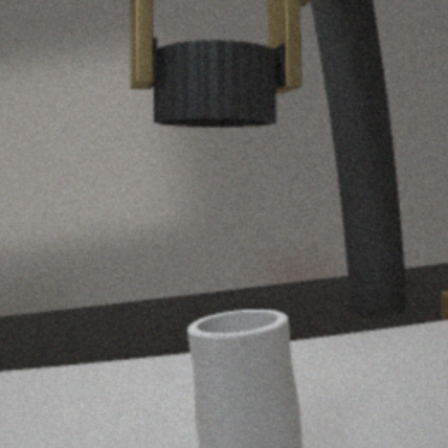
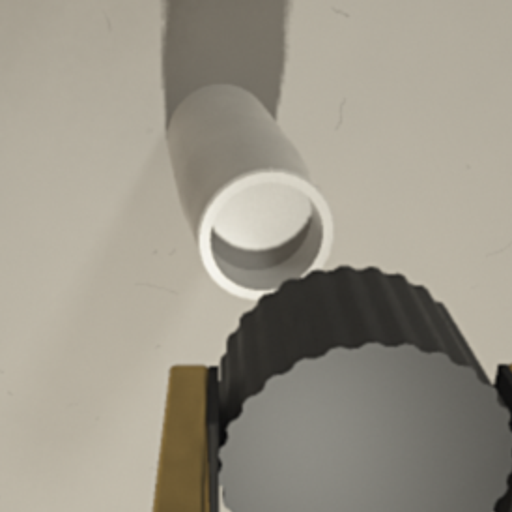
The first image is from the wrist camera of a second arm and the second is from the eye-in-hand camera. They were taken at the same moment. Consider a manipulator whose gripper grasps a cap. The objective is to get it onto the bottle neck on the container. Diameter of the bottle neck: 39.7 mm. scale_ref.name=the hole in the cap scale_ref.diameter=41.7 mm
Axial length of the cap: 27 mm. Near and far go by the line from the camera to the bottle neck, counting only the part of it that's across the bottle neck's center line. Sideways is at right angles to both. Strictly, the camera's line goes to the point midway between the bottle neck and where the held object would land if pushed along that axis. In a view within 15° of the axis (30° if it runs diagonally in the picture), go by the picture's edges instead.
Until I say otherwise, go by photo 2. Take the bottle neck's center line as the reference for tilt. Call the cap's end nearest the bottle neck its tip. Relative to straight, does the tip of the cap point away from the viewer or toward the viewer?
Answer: away
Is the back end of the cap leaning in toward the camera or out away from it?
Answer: toward
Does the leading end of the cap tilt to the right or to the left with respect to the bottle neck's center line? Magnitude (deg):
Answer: 6° right
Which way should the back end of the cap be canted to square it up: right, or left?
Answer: It should be canted right.
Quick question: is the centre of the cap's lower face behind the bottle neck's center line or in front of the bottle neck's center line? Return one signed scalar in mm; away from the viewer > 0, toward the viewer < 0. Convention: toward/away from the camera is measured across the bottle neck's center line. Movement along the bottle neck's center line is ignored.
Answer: -3
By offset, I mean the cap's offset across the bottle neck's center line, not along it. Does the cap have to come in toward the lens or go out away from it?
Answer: out
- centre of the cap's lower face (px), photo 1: (215, 122)
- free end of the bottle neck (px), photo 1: (237, 321)
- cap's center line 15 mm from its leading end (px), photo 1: (214, 83)
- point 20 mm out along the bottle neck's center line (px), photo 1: (231, 271)
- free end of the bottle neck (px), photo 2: (267, 238)
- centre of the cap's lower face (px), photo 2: (340, 378)
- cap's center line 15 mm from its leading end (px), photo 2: (353, 425)
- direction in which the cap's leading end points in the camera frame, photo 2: [-0.01, -0.50, 0.86]
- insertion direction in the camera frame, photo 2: [-0.13, -0.52, 0.85]
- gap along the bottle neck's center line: 77 mm
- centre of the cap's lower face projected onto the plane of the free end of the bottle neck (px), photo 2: (266, 227)
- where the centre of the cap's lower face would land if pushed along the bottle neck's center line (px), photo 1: (240, 323)
